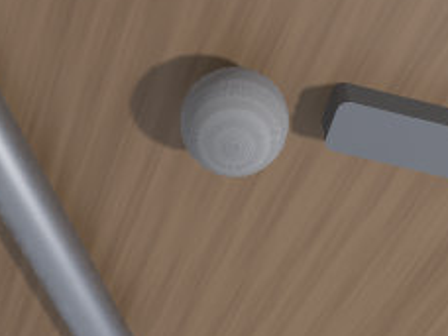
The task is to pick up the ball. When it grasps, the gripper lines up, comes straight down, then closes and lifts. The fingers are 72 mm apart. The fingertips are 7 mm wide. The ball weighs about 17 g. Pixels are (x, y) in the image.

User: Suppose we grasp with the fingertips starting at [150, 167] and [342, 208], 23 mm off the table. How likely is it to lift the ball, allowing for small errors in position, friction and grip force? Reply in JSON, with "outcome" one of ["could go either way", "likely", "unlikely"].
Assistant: {"outcome": "unlikely"}
